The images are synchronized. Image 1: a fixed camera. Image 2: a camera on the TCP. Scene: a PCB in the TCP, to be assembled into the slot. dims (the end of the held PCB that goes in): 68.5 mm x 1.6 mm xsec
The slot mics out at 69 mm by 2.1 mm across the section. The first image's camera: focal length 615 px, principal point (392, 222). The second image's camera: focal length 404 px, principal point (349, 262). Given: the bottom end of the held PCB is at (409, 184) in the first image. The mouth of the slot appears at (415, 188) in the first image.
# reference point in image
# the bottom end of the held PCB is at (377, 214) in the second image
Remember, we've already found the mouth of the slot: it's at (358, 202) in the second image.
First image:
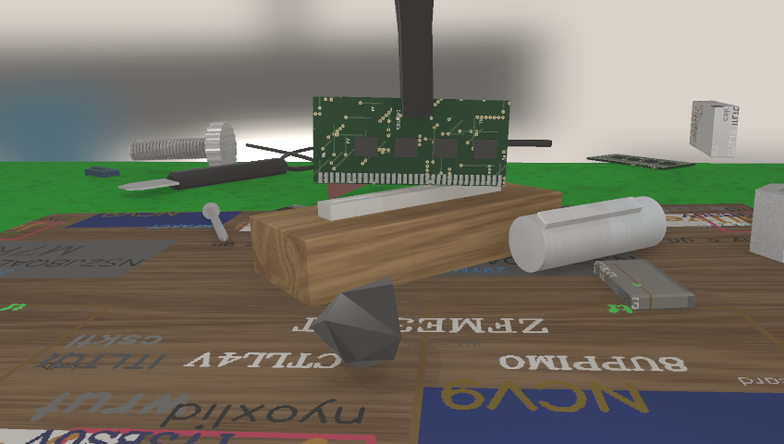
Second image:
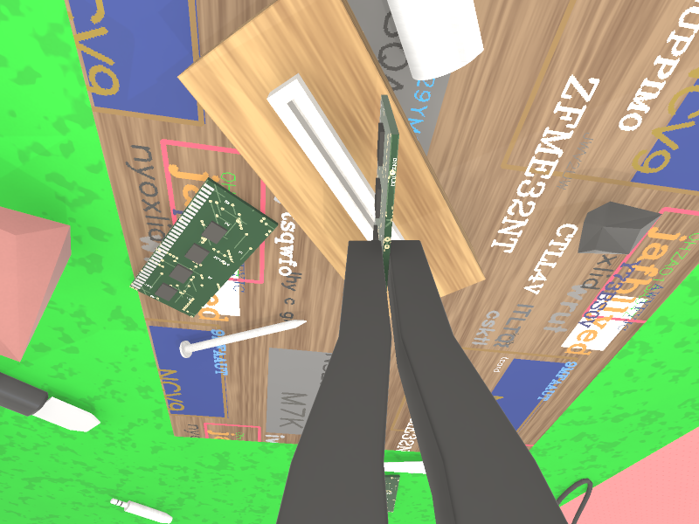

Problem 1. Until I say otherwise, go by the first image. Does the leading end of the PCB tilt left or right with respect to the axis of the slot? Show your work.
Leading end at (409, 184)
20 mm back along its center line: (411, 128)
If it were straight, that would be at (407, 128)
The difference has a component of 3.4 px right
At about 2.85 px/mm, that's 3.4 / 2.85 = 1.2 mm
Its back end leans asin(1.2 / 20) = 3° that way, so its leading end points left
Answer: Left
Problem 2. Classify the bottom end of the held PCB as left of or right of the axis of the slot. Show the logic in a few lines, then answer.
Leading end at (409, 184), slot at (415, 188)
Gap along the axis ≈ 2.7 mm
Pushed straight in, it lands at (409, 192)
Its miss has a component of 6.0 px left
Scale that way ≈ 2.75 px/mm
Offset = 6.0 / 2.75 = 2.2 mm
Answer: Left
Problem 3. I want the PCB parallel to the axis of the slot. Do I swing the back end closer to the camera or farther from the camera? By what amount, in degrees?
Closer, 1 deg
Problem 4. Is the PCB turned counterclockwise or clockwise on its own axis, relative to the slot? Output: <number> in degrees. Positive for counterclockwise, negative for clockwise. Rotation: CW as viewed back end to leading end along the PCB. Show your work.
Across its leading end, its midline runs from (317, 183) to (500, 186)
Matched to the slot, that would run from (327, 191) to (479, 178)
So it's rolled about 31° clockwise
Answer: -31
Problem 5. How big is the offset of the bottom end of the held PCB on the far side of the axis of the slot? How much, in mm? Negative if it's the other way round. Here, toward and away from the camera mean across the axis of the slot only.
-6.0
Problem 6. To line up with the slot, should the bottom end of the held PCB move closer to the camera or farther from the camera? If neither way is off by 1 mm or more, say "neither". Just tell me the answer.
Farther
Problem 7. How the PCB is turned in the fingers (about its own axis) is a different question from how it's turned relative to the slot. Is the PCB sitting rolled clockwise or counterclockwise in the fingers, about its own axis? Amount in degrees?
0 deg
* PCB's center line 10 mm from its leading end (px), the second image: (379, 231)
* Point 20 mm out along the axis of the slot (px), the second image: (359, 241)
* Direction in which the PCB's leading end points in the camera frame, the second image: [0.00, -0.59, 0.81]
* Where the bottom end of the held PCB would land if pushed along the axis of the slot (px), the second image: (377, 209)
